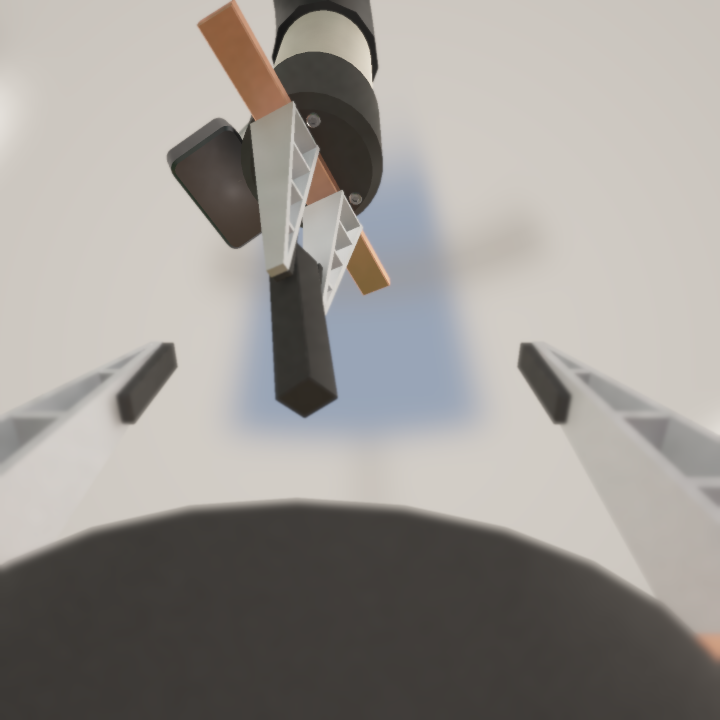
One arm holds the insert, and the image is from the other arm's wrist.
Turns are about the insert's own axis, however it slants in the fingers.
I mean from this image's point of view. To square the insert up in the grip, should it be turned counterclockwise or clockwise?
clockwise

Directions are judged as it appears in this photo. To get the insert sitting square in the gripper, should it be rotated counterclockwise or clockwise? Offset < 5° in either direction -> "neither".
clockwise
